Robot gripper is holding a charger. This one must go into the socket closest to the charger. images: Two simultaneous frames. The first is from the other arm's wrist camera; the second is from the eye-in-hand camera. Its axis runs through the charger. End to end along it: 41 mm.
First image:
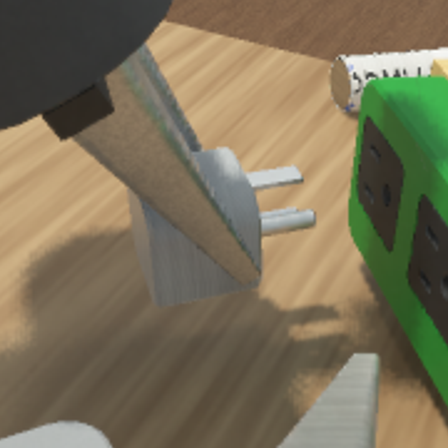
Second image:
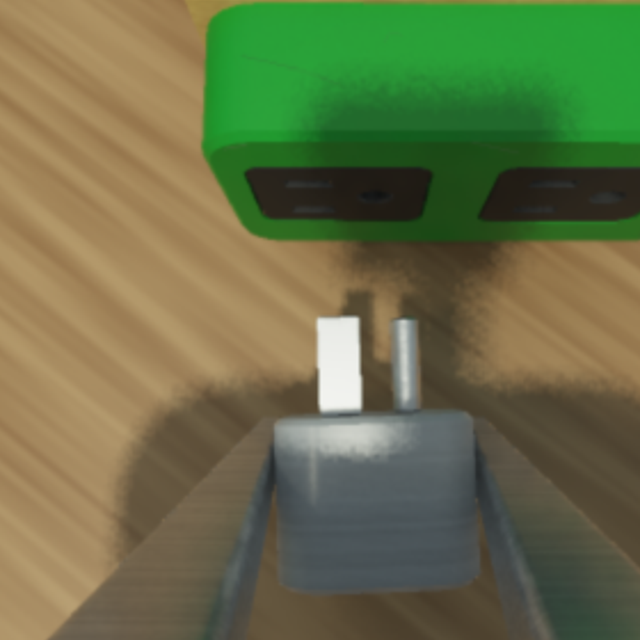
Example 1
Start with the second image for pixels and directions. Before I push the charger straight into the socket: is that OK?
Not yet. Tilt the charger's back end 2.2 degrees left and 4.4 degrees closer to the camera, pivoting on its leading end. Move the charger 5 mm left and 2 mm closer to the camera. Then slide it straight in.
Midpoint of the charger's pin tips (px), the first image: [306, 205]
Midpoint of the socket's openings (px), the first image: [378, 183]
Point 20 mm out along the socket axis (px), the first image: [305, 189]
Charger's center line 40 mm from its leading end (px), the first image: [146, 234]
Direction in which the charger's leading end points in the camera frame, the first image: [0.91, -0.18, 0.37]
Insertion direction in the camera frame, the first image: [0.92, -0.09, 0.39]
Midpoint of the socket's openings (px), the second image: [340, 197]
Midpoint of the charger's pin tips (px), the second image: [369, 319]
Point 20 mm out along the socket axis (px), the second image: [340, 311]
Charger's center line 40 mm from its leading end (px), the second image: [378, 561]
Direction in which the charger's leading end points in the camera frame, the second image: [-0.04, -0.99, 0.09]
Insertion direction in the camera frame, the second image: [0.00, -0.99, 0.17]
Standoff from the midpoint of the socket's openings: 21 mm
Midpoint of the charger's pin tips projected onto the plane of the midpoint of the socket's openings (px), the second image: [369, 201]
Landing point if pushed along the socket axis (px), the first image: [383, 198]

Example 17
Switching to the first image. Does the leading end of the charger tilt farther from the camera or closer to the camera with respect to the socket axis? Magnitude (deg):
Closer, 0.7 degrees
